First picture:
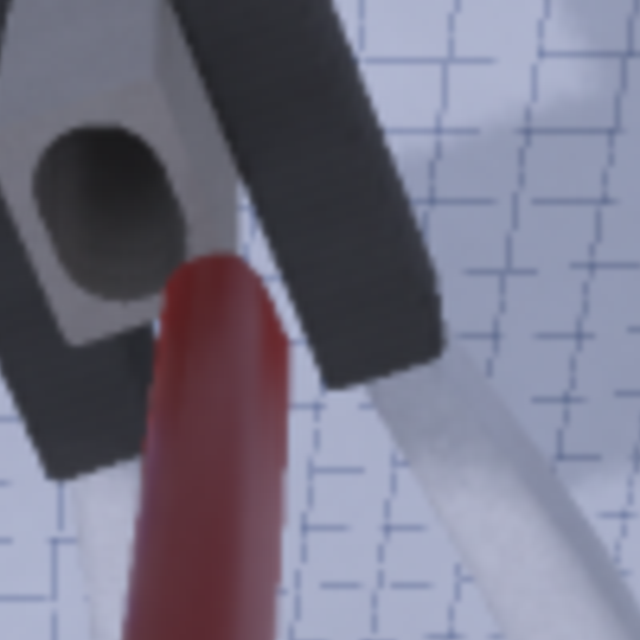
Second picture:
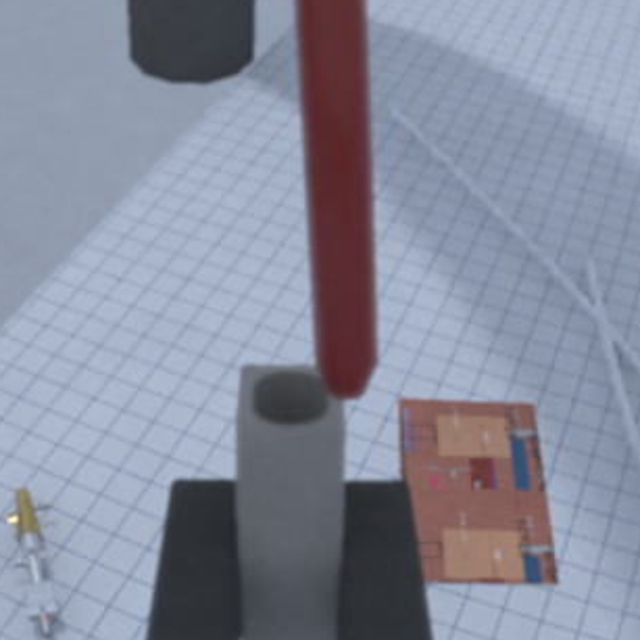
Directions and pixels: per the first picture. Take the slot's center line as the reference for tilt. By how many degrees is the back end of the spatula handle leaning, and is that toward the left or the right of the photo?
2°, toward the left.
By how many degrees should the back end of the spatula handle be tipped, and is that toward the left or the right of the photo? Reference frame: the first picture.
2°, toward the right.
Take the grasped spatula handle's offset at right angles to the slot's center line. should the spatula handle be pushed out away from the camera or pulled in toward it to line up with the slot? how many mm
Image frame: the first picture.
pulled in toward the camera, 2.8 mm
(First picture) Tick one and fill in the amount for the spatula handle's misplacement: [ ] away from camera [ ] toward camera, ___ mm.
Away from camera, 2.8 mm
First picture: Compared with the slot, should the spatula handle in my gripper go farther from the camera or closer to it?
It should go closer to the camera.
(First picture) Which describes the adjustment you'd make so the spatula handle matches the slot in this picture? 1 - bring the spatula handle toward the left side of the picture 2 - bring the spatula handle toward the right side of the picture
1
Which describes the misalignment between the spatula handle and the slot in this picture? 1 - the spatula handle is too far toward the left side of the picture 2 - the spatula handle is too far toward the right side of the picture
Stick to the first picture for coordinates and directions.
2
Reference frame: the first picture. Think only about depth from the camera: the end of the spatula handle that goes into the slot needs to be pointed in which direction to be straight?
Away from the camera
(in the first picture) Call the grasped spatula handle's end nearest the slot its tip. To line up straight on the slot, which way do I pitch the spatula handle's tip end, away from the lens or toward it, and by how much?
Away from the lens, 5°
